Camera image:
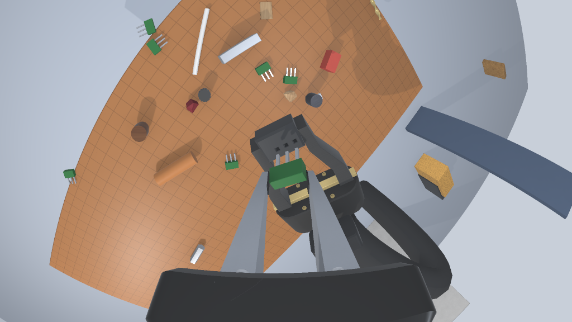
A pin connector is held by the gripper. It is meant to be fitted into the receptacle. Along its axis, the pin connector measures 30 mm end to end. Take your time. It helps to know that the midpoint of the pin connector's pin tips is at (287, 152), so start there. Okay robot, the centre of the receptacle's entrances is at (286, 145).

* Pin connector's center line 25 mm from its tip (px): (287, 176)
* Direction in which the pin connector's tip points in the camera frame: [-0.01, -0.69, 0.72]
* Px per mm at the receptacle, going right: 1.2
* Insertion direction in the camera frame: [-0.09, -0.55, 0.83]
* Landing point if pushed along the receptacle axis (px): (285, 145)
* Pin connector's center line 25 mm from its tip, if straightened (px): (290, 171)

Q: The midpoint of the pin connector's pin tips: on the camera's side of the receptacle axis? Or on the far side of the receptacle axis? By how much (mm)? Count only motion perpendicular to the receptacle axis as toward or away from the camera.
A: Camera's side, 0.2 mm

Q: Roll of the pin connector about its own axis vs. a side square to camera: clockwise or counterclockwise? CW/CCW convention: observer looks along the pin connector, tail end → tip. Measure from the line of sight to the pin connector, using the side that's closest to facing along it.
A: Counterclockwise

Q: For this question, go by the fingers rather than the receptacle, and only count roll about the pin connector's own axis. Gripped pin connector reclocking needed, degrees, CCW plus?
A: -23°

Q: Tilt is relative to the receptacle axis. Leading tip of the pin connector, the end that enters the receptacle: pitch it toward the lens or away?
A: Away

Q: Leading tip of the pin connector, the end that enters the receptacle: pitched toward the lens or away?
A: Toward the lens

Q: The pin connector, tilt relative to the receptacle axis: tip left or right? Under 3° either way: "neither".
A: Right

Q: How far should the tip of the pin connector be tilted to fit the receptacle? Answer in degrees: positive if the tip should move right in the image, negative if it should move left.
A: -6°
